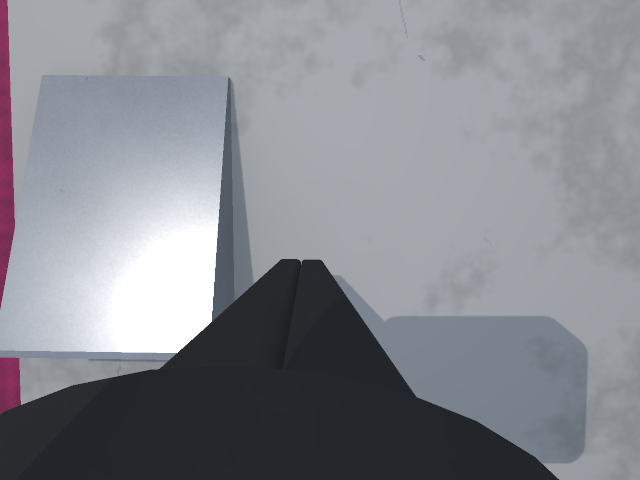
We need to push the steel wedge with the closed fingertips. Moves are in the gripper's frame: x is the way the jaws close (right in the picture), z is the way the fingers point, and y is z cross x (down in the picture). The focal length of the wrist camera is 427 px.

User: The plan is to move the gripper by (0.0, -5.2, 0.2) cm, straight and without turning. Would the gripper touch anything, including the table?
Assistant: No
